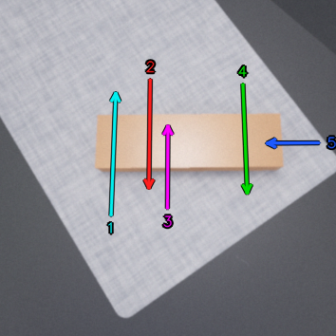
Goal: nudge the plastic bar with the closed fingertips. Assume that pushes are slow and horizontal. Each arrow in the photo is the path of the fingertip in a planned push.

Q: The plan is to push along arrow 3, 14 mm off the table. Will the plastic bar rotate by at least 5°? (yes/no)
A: yes
